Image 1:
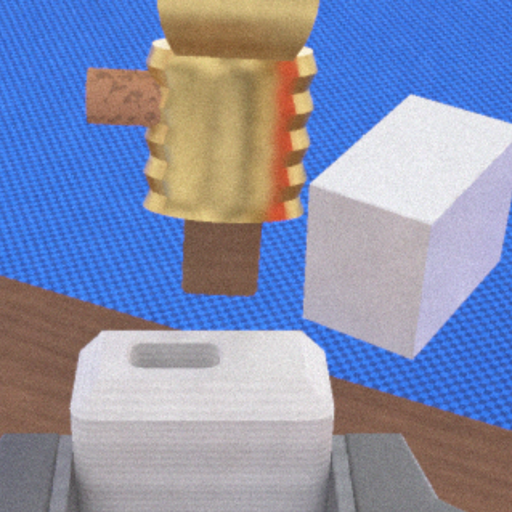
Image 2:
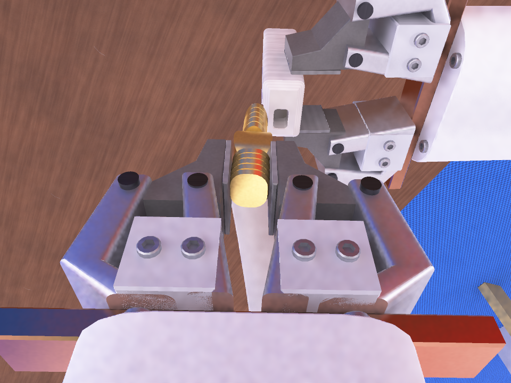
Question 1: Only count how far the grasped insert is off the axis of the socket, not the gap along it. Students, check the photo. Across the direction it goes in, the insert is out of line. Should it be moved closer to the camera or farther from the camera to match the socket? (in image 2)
Farther
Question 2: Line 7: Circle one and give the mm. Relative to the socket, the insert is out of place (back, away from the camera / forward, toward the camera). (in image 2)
Forward, toward the camera, 4.3 mm
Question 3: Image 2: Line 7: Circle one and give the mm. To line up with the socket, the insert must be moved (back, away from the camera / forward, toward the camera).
Back, away from the camera, 4.3 mm
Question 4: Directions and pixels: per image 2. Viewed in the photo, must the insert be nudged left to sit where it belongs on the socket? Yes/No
No
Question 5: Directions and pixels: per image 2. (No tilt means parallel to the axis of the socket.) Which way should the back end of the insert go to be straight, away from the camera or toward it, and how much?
Away from the camera, 3 degrees.
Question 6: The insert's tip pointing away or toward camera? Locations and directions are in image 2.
away
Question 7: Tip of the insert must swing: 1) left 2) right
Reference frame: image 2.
1
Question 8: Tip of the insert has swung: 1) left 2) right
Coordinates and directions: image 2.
2
